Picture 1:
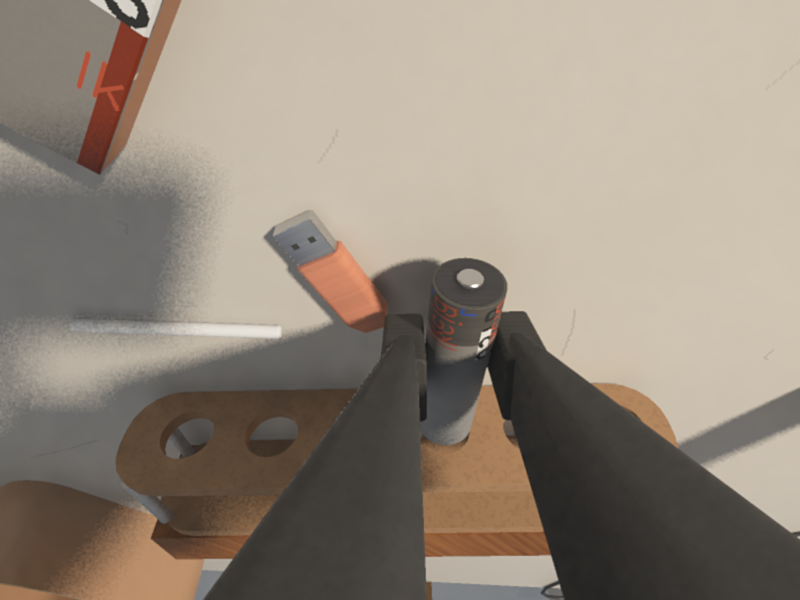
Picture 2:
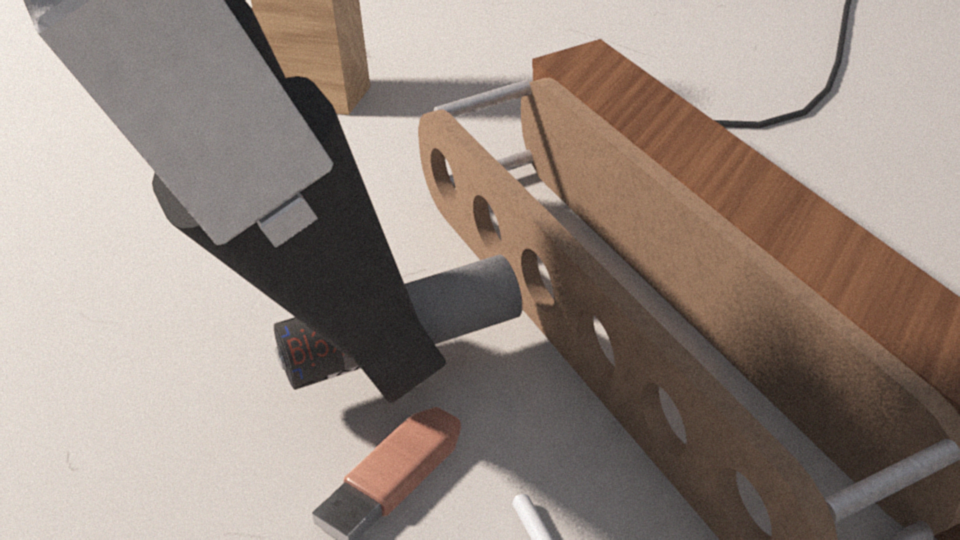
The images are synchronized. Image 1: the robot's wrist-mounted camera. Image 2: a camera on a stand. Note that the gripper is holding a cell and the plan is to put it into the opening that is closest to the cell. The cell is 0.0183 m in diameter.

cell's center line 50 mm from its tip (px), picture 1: (462, 322)
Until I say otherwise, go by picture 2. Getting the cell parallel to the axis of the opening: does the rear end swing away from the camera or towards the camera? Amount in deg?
towards, 2°
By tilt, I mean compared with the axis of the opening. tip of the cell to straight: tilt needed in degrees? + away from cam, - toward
+2°
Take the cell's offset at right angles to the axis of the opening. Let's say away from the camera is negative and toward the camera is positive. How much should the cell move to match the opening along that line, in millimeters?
-1.0 mm
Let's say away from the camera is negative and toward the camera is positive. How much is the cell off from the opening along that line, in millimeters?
+1.0 mm
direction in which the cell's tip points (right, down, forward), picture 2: [0.92, -0.28, 0.28]
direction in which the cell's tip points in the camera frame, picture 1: [-0.03, 0.70, 0.71]
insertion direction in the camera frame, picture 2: [0.89, -0.32, 0.33]
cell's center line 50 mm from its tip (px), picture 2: (338, 339)
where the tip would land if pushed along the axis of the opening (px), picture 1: (443, 433)
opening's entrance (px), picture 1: (442, 429)
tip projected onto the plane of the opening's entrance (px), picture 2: (536, 275)
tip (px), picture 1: (444, 420)
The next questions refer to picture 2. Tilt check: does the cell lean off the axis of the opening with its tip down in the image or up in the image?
down
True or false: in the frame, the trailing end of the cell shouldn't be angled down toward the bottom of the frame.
False
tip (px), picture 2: (509, 285)
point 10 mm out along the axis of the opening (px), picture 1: (443, 414)
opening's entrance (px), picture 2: (537, 280)
